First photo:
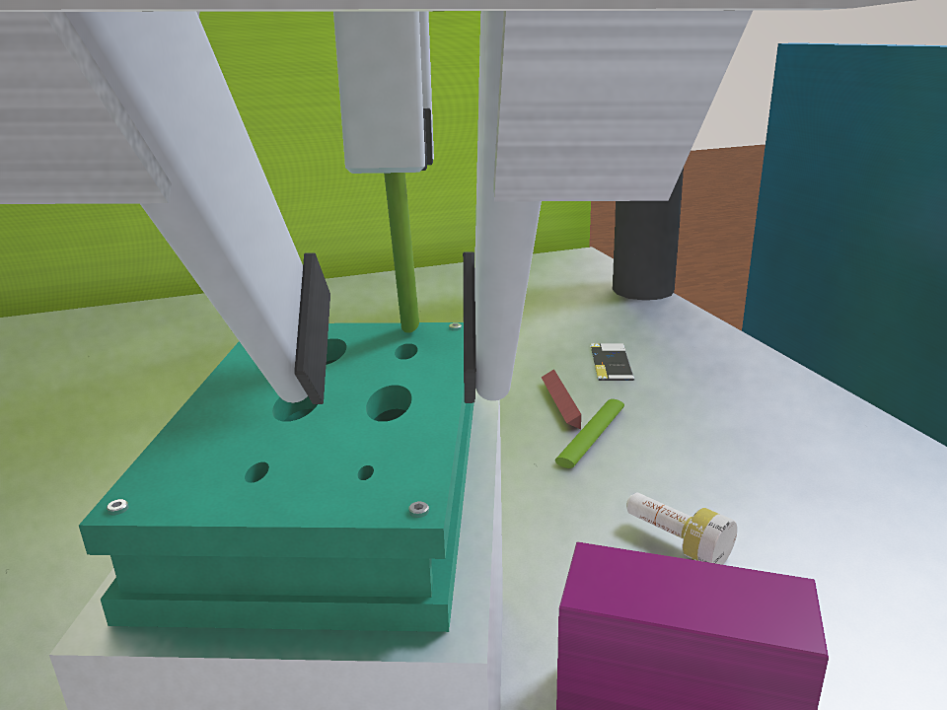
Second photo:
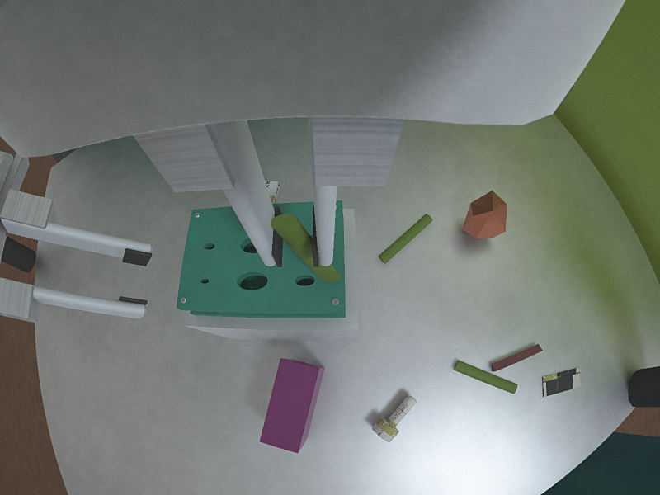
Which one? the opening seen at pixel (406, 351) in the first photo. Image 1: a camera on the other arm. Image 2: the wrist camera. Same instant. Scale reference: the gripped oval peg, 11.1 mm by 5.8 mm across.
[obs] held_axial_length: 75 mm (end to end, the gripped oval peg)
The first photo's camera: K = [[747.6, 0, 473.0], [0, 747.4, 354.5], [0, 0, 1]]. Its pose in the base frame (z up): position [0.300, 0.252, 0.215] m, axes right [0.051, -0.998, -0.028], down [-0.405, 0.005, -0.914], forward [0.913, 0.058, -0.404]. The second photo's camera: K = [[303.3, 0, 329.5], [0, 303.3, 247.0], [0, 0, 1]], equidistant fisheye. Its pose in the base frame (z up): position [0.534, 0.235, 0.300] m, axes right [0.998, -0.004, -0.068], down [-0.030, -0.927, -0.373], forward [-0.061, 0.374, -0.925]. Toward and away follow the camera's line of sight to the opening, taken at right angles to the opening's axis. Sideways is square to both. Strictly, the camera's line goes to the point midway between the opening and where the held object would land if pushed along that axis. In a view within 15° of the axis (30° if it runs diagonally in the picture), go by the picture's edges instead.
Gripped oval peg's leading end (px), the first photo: (410, 323)
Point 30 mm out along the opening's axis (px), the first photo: (399, 255)
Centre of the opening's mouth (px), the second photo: (304, 280)
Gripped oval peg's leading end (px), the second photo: (331, 277)
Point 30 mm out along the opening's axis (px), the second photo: (296, 264)
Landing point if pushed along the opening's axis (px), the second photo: (331, 278)
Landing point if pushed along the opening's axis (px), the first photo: (410, 331)

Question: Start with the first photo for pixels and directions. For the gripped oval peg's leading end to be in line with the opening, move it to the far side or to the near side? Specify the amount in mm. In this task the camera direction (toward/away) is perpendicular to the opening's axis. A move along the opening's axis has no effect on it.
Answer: Near side, 16.0 mm

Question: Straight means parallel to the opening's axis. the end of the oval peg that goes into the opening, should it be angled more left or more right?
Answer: left

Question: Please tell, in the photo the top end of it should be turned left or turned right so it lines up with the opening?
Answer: right

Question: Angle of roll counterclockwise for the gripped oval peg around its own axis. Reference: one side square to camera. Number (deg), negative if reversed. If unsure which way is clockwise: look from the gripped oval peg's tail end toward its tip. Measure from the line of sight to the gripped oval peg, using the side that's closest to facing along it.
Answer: -9

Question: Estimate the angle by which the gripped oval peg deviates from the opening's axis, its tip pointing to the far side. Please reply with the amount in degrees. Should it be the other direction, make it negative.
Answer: 10

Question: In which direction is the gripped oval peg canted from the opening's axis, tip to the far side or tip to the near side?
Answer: Far side

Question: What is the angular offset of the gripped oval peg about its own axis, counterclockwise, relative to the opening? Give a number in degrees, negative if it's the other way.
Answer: 0

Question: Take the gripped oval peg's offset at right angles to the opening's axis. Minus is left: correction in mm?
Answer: -1.8 mm
